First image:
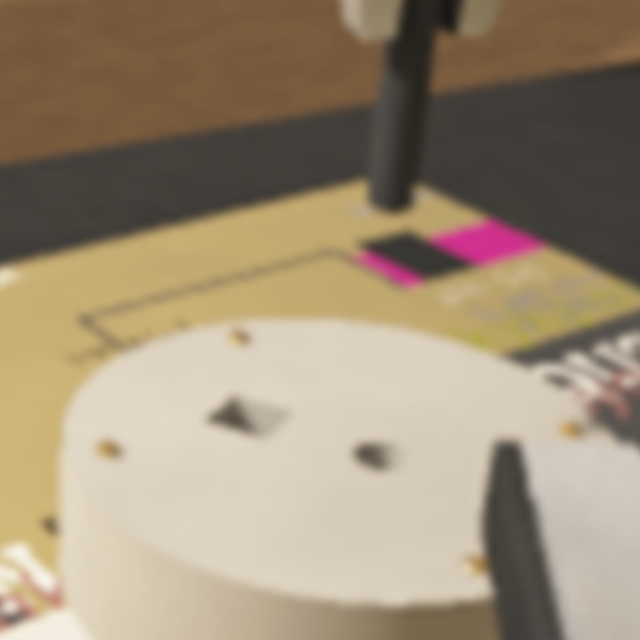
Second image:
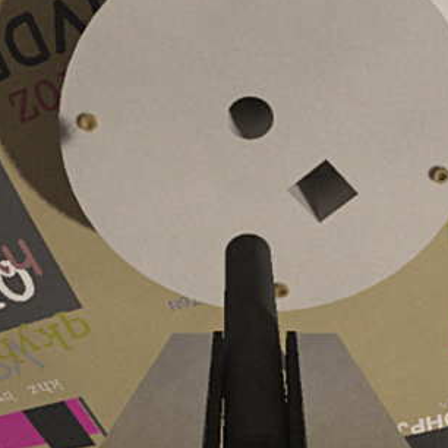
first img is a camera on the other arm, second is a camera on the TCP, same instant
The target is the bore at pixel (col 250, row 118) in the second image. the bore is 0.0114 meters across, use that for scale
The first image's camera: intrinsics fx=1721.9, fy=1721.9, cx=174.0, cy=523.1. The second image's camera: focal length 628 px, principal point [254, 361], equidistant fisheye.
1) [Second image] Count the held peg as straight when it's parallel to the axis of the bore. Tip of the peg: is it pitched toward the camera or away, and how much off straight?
Away, 2.6°
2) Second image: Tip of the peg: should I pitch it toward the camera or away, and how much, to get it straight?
Toward, 2.6°
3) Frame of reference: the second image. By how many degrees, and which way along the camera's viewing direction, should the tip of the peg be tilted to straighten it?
2.6° toward the camera
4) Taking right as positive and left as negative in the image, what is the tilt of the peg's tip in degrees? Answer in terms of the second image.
-1.8°
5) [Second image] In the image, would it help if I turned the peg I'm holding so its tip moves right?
Yes
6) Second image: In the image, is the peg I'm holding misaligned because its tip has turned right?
No
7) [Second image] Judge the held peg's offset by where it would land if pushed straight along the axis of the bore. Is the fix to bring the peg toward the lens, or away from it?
Toward the lens, 10.2 mm.
